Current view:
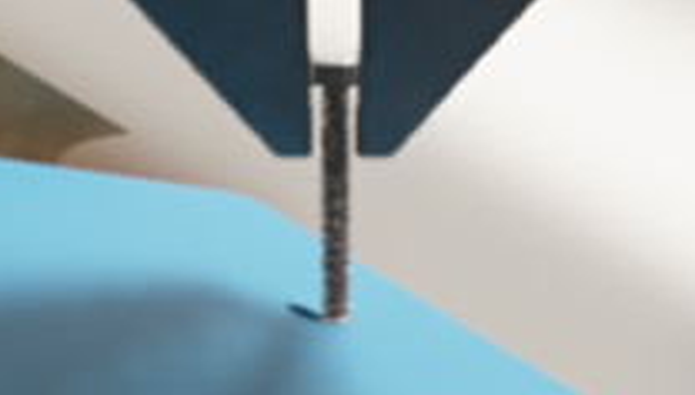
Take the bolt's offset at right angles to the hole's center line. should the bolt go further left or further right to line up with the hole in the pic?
further left
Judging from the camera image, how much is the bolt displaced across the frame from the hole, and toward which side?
3 mm toward the right
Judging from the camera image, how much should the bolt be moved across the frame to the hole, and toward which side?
3 mm toward the left
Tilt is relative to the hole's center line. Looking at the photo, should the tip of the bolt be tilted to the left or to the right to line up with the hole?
To the left.
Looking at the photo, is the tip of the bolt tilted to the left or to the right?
To the right.
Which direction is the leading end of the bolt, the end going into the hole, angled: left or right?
right
